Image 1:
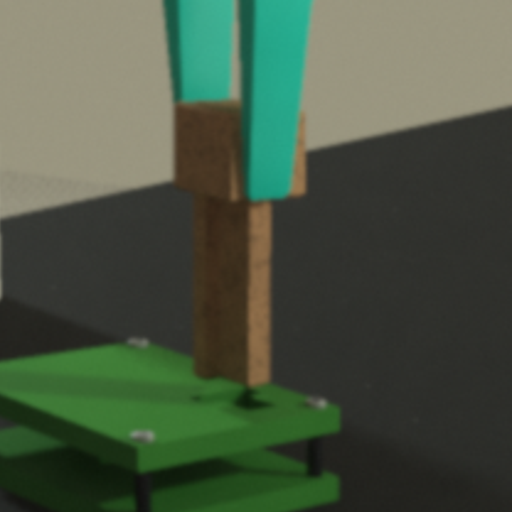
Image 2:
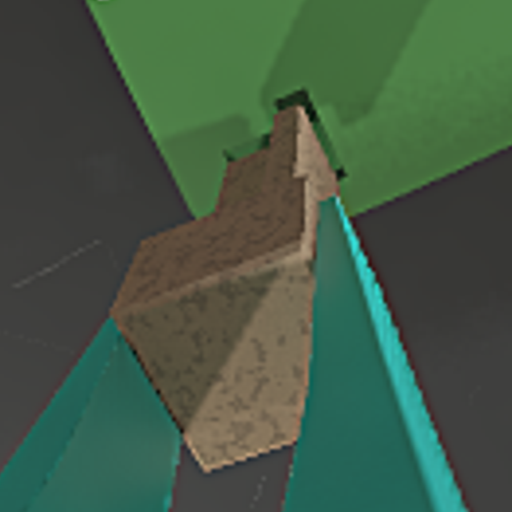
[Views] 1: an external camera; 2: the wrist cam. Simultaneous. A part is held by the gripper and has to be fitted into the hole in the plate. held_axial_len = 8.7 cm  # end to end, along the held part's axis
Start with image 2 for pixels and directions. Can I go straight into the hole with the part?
Yes. It's lined up and straight, so guide it straight in.
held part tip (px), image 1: (238, 380)
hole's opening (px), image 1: (240, 400)
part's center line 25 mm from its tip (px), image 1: (239, 304)
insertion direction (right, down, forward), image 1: [-0.08, 0.94, 0.32]
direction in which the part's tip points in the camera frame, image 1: [-0.07, 0.94, 0.32]
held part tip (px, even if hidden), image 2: (277, 160)
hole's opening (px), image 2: (279, 153)
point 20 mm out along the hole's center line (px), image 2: (276, 183)
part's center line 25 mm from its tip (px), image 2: (272, 201)
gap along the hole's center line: 7 mm
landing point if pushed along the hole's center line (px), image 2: (278, 150)
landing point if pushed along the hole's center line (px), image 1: (238, 400)
